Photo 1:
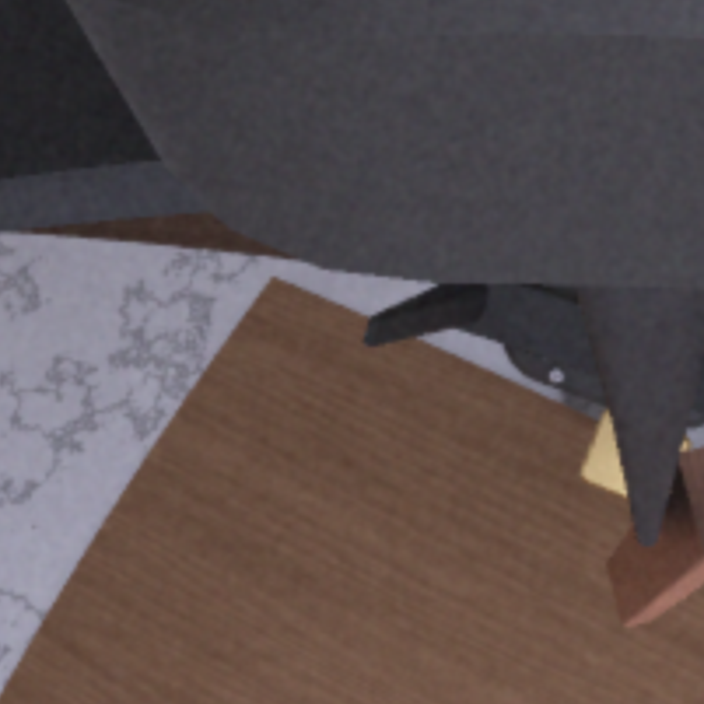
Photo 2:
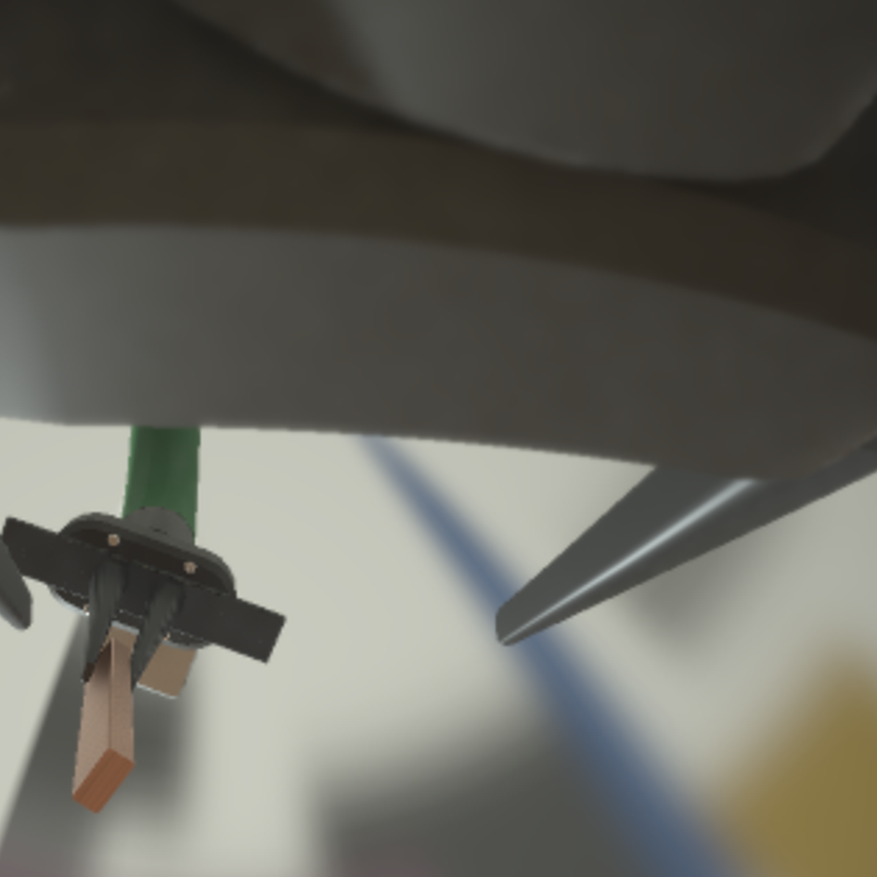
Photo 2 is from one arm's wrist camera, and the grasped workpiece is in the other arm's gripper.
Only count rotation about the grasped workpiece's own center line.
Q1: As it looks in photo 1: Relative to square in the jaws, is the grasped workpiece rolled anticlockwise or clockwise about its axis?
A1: Anticlockwise
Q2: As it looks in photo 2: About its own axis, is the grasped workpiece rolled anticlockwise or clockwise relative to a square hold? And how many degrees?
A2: Clockwise, 16°
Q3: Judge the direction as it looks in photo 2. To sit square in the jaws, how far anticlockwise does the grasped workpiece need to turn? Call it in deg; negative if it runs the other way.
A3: 16
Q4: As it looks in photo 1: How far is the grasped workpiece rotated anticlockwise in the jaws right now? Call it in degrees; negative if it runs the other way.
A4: 16
